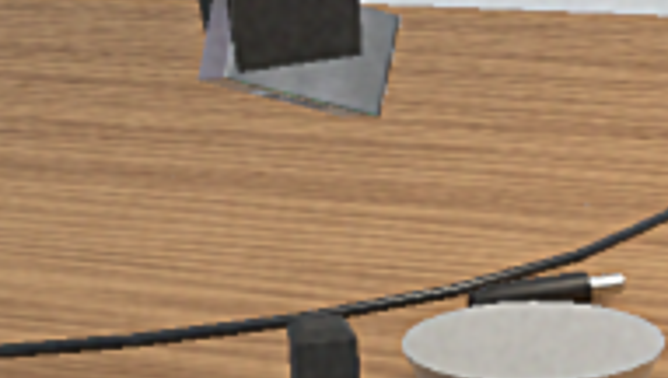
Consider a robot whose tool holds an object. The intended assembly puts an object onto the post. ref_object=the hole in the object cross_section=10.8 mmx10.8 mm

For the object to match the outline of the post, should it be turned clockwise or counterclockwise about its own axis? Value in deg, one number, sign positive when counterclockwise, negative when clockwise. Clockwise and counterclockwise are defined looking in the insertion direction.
-3

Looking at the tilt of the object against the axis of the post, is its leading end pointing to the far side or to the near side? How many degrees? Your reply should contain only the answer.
near side, 14 degrees

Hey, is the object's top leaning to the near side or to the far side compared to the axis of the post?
far side

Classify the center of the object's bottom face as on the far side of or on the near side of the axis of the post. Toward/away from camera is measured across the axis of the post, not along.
far side

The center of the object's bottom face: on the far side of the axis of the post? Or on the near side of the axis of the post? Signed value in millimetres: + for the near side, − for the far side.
-14

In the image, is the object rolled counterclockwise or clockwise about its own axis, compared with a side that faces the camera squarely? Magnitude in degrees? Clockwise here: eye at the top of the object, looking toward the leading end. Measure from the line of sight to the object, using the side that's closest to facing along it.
counterclockwise, 12 degrees

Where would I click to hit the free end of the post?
(321, 322)

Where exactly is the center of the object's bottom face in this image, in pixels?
(287, 99)

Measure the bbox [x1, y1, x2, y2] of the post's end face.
[298, 314, 345, 330]

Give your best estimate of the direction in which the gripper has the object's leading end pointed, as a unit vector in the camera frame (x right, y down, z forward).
[-0.22, 0.96, 0.17]

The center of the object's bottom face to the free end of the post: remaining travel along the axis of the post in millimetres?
30 mm

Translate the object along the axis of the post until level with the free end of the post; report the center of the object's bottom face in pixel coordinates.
(299, 295)

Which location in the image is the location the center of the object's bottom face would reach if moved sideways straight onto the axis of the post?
(310, 117)
